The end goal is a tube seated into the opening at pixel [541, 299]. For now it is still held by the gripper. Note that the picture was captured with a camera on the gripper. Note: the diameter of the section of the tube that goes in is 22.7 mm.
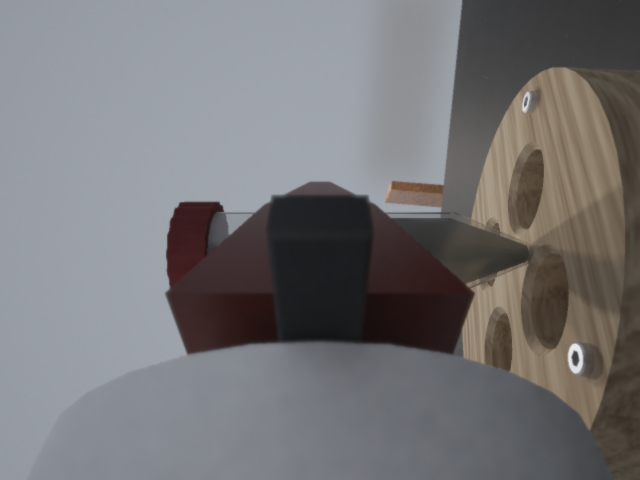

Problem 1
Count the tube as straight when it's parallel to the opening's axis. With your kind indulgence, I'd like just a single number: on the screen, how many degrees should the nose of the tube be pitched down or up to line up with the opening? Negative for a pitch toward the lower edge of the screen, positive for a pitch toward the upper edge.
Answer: -6°

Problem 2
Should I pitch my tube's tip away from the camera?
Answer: No.

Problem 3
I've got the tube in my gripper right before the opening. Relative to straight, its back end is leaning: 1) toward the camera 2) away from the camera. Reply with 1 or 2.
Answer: 1

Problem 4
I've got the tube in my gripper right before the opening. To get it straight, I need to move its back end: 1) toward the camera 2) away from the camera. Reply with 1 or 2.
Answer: 2

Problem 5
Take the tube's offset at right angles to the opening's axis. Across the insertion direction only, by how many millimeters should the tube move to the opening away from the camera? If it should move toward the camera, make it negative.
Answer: -10 mm

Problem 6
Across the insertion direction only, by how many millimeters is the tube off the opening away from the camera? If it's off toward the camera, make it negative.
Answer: +10 mm

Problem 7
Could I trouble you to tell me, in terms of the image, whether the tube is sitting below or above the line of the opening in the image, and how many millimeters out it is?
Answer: Above, 12 mm

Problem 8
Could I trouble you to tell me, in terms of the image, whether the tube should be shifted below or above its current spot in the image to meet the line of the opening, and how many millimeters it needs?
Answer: Below, 12 mm

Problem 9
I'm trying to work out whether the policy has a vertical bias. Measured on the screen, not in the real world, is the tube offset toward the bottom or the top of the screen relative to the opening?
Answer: Top
